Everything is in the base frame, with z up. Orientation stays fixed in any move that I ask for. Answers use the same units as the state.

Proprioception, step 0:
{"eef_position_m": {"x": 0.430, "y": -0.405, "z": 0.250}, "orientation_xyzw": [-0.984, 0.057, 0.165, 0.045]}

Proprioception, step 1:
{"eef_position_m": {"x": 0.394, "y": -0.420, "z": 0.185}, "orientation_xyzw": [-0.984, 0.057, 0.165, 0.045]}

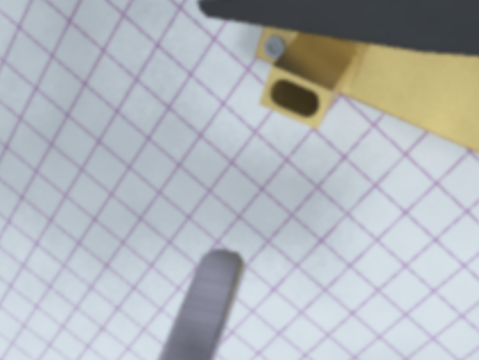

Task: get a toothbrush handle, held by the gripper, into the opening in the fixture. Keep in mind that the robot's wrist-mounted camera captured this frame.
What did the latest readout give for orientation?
[-0.984, 0.057, 0.165, 0.045]
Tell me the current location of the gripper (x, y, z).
{"x": 0.394, "y": -0.420, "z": 0.185}
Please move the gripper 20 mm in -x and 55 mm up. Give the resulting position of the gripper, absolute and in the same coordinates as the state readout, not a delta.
{"x": 0.374, "y": -0.420, "z": 0.240}
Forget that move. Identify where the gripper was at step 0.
{"x": 0.430, "y": -0.405, "z": 0.250}
